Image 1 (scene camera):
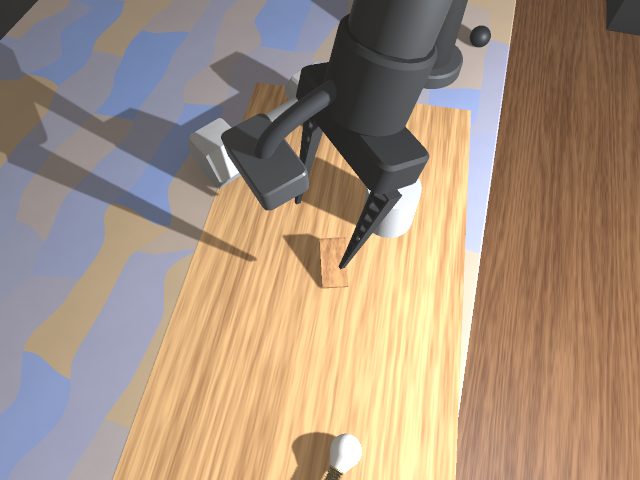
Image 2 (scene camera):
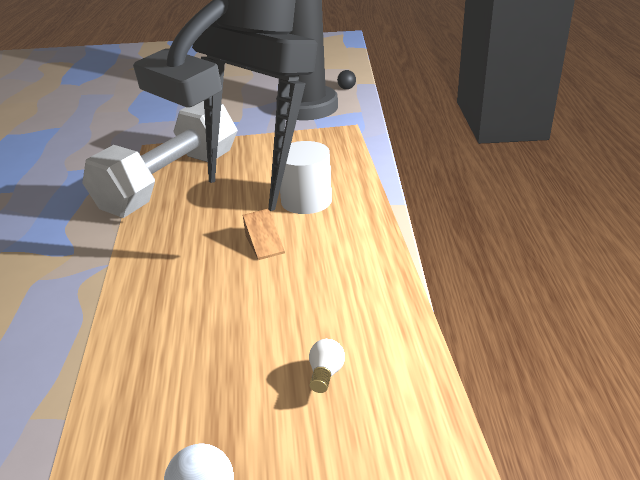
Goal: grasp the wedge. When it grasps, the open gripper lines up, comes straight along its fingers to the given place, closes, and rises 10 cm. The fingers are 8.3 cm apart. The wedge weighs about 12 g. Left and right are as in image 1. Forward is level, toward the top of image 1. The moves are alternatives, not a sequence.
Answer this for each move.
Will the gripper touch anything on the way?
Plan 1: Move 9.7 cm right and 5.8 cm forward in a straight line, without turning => No
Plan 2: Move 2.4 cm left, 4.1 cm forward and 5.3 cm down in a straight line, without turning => Yes
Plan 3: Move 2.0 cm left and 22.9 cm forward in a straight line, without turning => Yes
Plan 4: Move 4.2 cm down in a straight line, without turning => No
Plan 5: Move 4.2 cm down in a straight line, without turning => No
